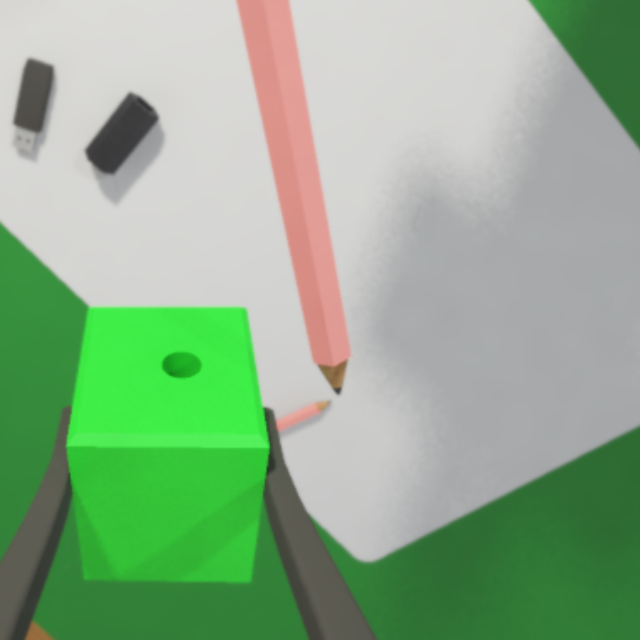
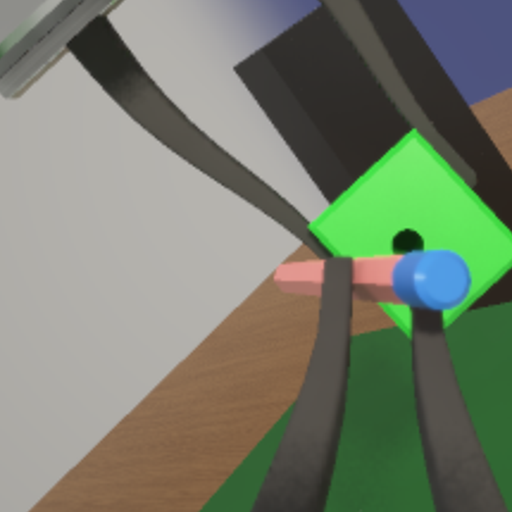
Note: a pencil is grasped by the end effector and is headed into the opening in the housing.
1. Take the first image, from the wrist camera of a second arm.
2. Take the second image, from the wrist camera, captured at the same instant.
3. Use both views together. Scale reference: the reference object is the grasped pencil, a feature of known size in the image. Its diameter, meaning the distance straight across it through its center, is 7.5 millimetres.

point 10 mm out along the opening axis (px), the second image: (408, 249)
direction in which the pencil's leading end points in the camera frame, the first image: [0.29, 0.82, 0.49]
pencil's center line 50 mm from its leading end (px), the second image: (324, 277)
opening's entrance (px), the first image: (181, 364)
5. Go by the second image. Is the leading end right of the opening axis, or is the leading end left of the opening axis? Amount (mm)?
left, 31.6 mm
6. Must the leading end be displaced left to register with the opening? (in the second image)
no
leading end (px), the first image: (338, 393)
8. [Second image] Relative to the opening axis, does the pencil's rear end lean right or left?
right
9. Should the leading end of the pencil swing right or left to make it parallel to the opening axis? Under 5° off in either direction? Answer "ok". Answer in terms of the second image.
right
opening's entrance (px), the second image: (407, 245)
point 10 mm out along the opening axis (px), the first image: (182, 327)
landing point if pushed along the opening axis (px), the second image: (285, 273)
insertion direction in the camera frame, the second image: [0.04, 0.04, 1.00]
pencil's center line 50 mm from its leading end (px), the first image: (287, 131)
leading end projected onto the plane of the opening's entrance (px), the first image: (332, 422)
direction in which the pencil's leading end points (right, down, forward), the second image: [-0.23, 0.15, 0.96]
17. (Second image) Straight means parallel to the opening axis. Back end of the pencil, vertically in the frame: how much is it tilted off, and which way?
6.5°, up
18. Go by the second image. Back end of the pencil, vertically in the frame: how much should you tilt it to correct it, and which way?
6.5°, down
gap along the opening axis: 7.3 mm
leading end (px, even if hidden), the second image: (281, 277)
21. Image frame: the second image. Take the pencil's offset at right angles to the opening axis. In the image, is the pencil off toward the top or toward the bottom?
Bottom
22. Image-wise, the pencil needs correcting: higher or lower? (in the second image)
Higher
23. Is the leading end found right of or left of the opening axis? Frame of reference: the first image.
right
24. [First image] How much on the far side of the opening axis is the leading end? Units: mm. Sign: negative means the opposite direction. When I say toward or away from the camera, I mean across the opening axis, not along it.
-10.8
